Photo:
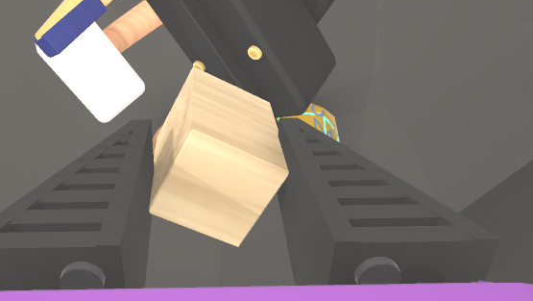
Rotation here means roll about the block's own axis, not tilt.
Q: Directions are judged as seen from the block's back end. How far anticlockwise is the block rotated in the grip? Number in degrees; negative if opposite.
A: -27
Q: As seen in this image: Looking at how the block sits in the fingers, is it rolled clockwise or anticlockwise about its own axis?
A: Clockwise
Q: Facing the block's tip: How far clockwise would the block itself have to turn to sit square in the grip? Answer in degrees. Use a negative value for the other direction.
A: 27
